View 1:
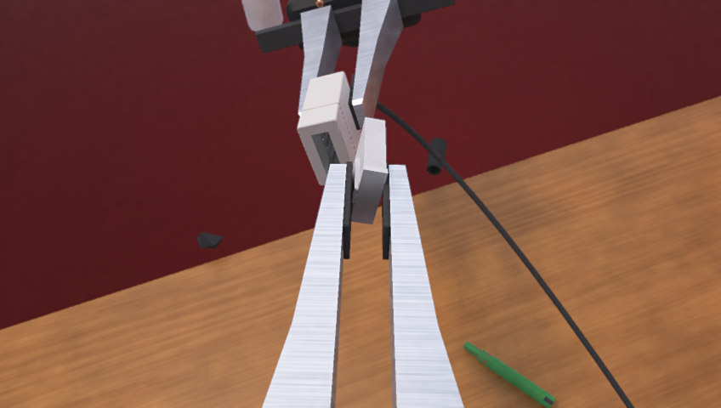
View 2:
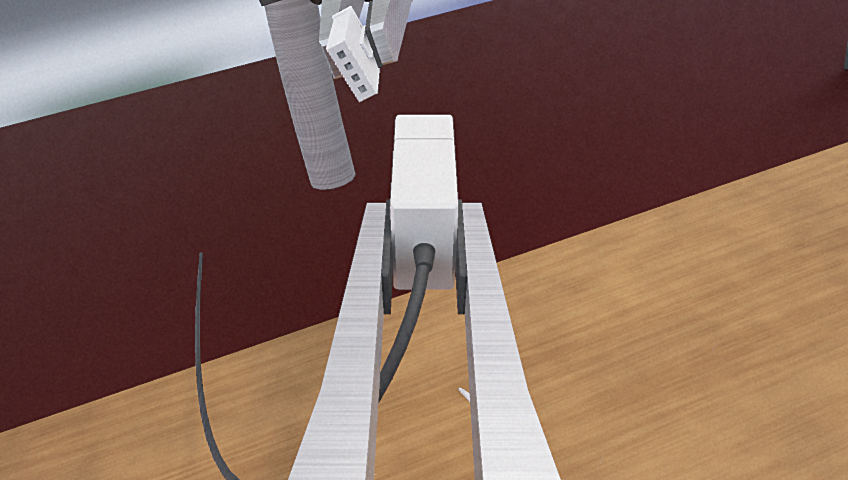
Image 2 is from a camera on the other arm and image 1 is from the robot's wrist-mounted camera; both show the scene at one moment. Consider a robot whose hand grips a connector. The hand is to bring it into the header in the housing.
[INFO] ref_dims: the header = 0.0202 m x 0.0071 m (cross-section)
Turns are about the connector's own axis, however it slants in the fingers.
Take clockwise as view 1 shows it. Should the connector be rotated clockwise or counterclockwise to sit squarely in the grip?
Counterclockwise
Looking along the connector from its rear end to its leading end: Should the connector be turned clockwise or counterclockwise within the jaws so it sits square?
Counterclockwise
